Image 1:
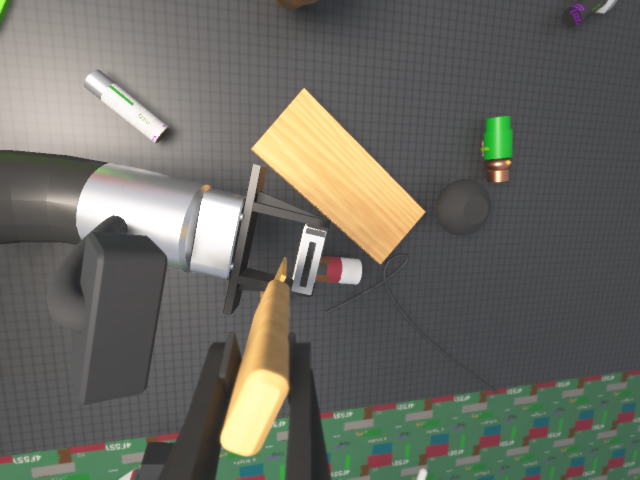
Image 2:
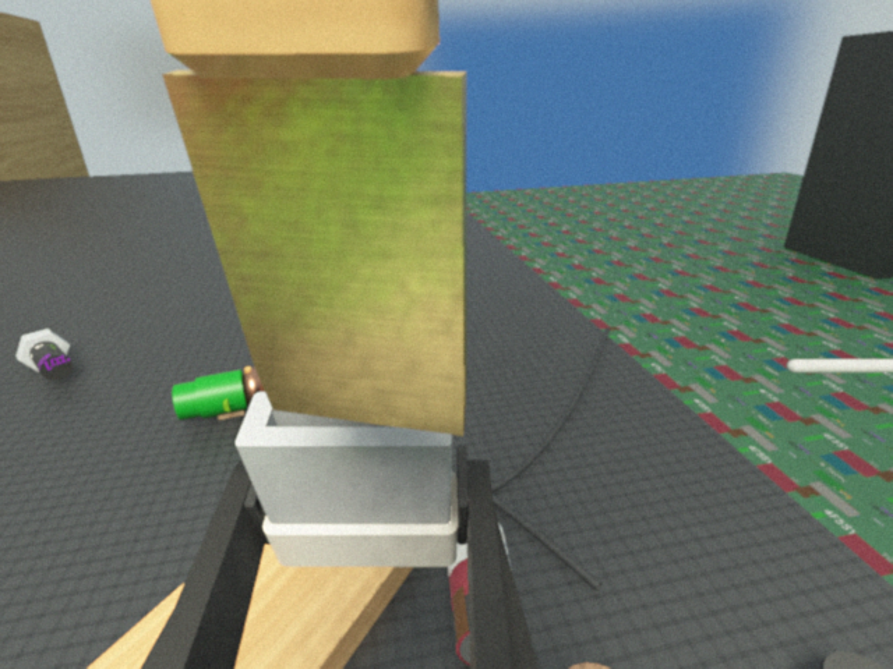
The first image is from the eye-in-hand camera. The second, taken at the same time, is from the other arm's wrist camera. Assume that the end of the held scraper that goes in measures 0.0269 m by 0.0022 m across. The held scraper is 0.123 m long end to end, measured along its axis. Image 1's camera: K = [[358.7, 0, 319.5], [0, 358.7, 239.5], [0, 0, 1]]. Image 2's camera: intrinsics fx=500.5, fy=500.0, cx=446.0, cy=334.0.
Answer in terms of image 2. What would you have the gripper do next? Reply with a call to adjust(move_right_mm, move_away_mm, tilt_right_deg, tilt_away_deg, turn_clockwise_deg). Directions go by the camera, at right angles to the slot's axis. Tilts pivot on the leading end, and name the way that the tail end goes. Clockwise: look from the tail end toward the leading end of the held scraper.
adjust(-2.5, 17.6, 0, -5, -12)
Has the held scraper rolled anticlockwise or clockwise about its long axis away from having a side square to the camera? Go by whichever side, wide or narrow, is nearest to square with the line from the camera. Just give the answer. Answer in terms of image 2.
clockwise
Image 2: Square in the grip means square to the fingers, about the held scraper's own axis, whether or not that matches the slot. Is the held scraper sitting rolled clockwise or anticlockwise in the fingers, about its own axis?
clockwise
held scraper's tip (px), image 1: (275, 277)
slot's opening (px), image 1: (307, 264)
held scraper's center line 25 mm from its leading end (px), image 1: (273, 291)
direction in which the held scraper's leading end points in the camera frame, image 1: [-0.08, -0.16, 0.98]
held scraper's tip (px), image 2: (365, 419)
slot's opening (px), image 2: (348, 417)
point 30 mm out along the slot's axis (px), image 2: (321, 280)
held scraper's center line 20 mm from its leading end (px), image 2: (344, 289)
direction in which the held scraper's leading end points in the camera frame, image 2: [0.02, 0.82, 0.58]
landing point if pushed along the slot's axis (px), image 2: (378, 498)
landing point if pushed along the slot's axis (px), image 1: (279, 269)
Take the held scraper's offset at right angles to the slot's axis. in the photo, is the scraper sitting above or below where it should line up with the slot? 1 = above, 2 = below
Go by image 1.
2
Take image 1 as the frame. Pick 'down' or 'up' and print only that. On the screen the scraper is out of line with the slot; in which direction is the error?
down
